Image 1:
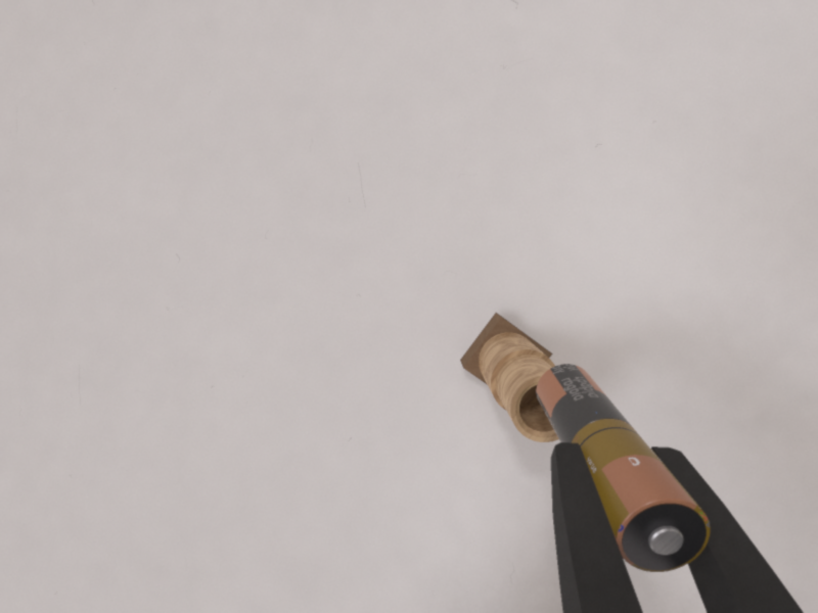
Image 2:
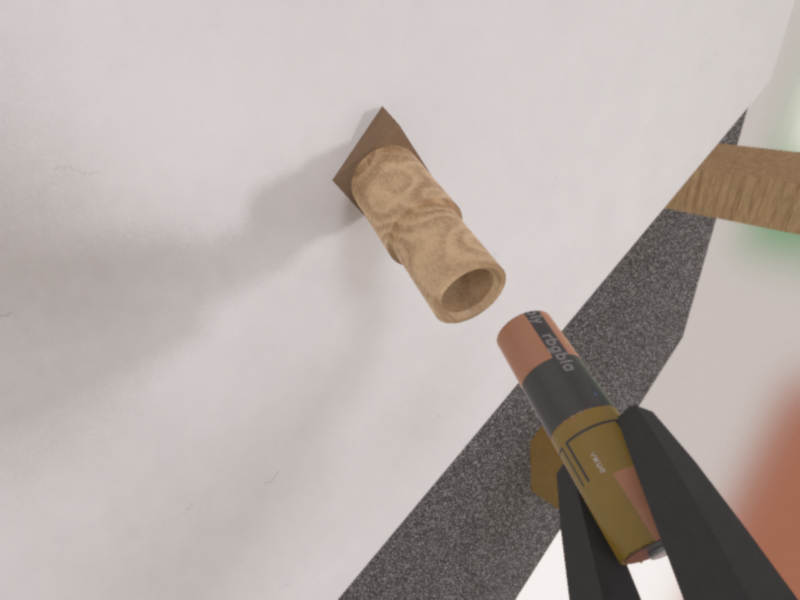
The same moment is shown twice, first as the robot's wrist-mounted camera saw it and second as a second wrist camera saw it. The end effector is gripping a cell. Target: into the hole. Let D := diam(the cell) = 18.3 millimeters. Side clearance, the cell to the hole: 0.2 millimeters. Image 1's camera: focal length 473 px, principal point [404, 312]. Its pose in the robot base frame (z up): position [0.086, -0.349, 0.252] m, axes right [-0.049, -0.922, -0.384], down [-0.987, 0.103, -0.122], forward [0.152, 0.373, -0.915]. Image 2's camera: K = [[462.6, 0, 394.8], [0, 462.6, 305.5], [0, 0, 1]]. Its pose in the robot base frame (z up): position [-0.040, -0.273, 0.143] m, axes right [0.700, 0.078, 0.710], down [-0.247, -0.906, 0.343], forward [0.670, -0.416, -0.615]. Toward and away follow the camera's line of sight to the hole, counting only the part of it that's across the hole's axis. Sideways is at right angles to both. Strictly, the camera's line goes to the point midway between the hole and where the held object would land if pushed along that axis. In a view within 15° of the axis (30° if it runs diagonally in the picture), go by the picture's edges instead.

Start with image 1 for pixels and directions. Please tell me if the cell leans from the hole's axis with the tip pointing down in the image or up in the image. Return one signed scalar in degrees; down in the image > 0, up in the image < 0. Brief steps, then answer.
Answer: Tip at [563, 388]
50 mm back along its center line: [630, 488]
If it were straight, that would be at [634, 458]
The difference has a component of 31.3 px down in the image
At about 4.12 px/mm, that's 31.3 / 4.12 = 7.6 mm
Its tail end leans asin(7.6 / 50) = 9° that way, so its tip points up in the image
Final answer: -9
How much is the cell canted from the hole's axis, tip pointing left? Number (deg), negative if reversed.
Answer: 0
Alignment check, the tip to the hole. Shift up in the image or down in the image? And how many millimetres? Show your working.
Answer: Tip at [563, 388], hole at [545, 409]
Gap along the axis ≈ 15.1 mm
Pushed straight in, it lands at [550, 375]
Its miss has a component of 33.9 px up in the image
Scale that way ≈ 2.65 px/mm
Offset = 33.9 / 2.65 = 12.8 mm
Final answer: 12.8 mm down
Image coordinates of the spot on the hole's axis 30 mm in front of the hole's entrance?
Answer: [573, 444]
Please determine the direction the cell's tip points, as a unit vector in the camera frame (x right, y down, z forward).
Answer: [0.01, -0.30, 0.95]
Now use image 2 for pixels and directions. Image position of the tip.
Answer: [523, 330]
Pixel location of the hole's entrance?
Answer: [470, 294]
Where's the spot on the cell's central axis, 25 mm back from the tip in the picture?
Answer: [564, 396]
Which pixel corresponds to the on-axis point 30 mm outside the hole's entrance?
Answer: [524, 368]
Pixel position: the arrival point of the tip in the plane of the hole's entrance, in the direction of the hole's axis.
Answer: [497, 297]
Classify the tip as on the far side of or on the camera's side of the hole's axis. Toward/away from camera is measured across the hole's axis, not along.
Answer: far side
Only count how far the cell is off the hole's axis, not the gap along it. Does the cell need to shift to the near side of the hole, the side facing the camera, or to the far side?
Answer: near
